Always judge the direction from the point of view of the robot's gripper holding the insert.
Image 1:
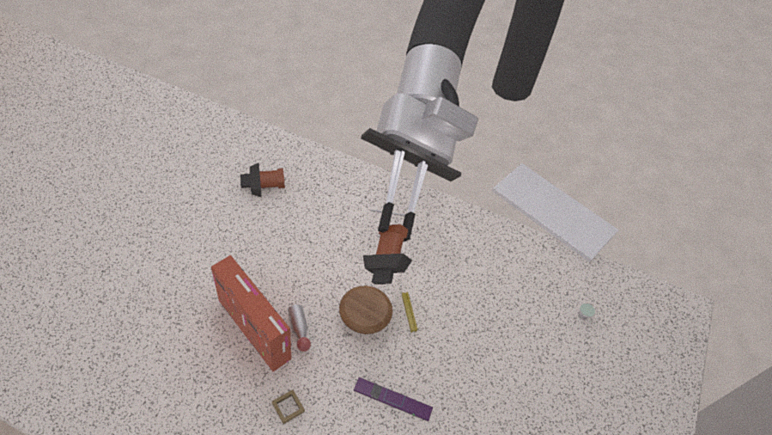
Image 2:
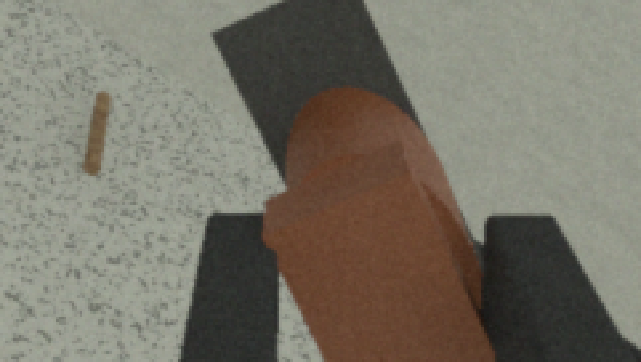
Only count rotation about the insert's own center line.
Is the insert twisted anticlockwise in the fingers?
Yes
